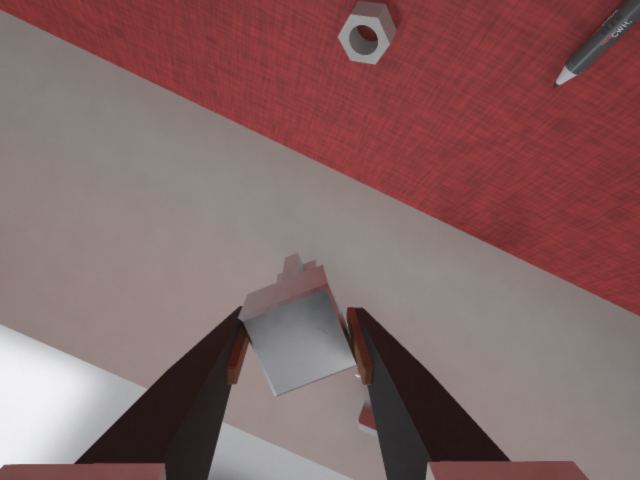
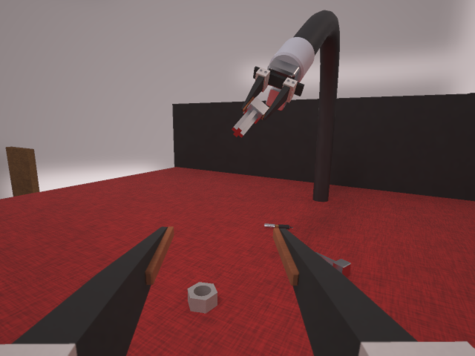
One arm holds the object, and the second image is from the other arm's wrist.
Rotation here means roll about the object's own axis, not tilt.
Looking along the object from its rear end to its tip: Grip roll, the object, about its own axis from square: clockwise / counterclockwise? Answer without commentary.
counterclockwise
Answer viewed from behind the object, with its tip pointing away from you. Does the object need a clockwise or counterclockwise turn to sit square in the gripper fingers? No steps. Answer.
clockwise
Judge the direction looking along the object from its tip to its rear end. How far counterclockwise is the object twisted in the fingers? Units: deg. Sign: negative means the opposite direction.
-23
